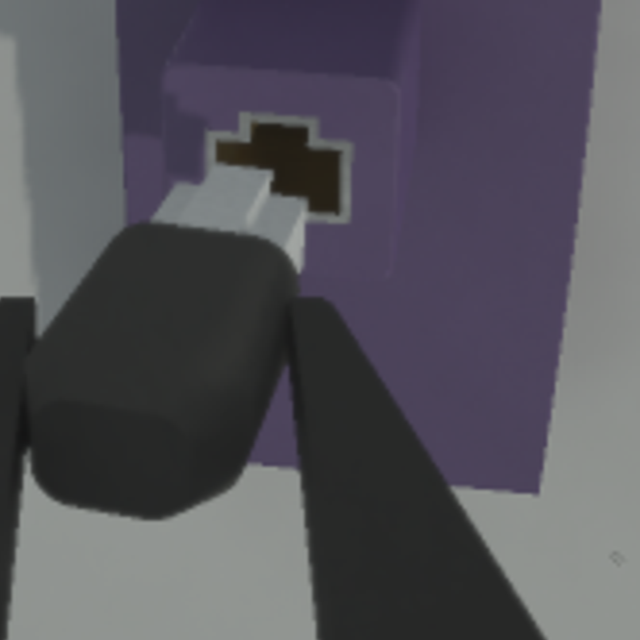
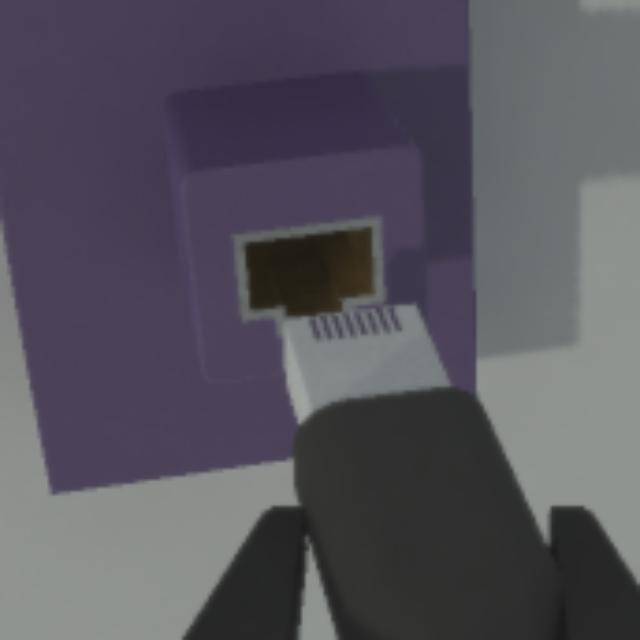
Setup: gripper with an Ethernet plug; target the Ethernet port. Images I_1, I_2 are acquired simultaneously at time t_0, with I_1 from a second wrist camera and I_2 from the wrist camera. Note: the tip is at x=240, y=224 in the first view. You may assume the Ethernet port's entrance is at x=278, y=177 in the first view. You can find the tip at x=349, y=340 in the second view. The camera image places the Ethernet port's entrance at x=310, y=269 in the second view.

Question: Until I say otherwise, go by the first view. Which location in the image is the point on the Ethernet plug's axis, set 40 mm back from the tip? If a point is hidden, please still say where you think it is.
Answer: x=113, y=453

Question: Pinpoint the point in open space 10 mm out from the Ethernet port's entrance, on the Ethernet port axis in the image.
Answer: x=259, y=231

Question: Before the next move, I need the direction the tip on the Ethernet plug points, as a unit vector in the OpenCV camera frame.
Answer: [0.25, -0.34, 0.91]

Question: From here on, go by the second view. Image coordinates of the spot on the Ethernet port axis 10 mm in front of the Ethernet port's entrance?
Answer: x=328, y=314

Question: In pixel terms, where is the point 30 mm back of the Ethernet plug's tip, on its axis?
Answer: x=436, y=578

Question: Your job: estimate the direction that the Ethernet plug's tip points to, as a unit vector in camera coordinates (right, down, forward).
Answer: [-0.25, -0.60, 0.76]

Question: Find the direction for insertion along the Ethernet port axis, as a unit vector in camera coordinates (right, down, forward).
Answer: [-0.23, -0.47, 0.85]

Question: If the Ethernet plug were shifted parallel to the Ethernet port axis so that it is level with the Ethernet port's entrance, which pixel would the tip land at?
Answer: x=326, y=284

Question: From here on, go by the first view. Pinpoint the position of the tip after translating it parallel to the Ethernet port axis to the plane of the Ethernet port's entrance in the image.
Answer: x=264, y=159

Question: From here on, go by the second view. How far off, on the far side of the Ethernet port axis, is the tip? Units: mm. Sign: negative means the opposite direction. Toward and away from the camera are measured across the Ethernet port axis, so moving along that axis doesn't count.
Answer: 2.1

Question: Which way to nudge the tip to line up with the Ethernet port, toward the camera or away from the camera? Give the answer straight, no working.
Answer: toward

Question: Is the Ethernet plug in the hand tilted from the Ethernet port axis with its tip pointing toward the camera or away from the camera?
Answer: toward

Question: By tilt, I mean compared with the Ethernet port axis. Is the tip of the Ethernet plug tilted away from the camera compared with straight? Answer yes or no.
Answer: no

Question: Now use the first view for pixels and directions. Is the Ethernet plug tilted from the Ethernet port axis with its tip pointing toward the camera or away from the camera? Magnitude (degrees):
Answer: away, 8°

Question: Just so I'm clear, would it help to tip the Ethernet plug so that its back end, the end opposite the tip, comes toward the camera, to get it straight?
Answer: No

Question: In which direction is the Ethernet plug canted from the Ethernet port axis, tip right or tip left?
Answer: right

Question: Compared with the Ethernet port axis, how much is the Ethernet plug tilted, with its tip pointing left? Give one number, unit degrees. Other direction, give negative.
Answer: -3
